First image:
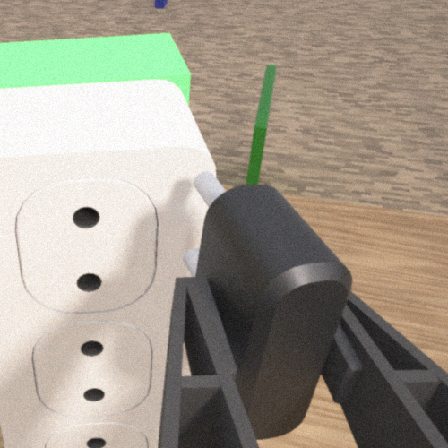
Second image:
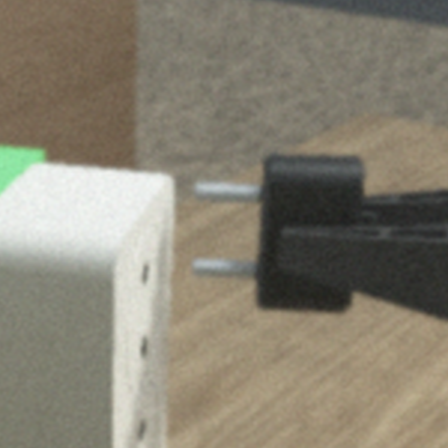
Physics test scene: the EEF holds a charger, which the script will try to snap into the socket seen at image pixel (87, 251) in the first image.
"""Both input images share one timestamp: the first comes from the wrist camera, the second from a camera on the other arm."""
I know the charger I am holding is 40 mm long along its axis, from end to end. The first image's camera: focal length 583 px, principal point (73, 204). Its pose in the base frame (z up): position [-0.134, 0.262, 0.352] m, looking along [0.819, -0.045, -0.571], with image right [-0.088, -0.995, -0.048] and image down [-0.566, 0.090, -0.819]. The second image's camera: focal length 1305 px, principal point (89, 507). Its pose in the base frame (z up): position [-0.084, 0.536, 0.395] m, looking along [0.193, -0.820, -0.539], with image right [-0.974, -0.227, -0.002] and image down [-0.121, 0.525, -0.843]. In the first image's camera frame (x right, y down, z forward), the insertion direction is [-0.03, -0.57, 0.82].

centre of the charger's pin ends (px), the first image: (197, 218)
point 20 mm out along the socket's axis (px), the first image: (93, 315)
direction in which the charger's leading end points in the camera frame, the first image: [-0.19, -0.55, 0.82]
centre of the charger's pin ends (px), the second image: (194, 230)
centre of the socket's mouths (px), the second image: (144, 310)
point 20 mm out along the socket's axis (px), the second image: (227, 320)
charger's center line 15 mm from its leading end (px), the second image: (255, 232)
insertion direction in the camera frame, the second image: [-0.96, -0.15, 0.24]
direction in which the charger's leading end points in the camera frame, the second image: [-0.99, -0.06, 0.12]
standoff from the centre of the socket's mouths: 6.5 mm
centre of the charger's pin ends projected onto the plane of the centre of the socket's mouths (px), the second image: (168, 228)
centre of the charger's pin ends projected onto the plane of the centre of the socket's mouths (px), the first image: (190, 200)
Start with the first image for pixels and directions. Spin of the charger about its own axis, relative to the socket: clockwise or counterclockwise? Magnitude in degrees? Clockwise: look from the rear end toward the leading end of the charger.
clockwise, 3°
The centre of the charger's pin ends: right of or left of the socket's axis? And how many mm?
right, 24.5 mm
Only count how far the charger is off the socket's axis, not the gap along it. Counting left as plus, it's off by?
-24.5 mm
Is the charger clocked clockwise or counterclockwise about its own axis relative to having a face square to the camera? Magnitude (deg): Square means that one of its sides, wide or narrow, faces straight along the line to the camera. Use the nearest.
clockwise, 32°
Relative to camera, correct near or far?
Far
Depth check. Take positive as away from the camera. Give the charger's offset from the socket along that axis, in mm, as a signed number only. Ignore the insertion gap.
-8.2
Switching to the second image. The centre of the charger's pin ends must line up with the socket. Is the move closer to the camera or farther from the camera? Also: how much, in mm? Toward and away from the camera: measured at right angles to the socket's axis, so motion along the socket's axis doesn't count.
closer, 16.1 mm
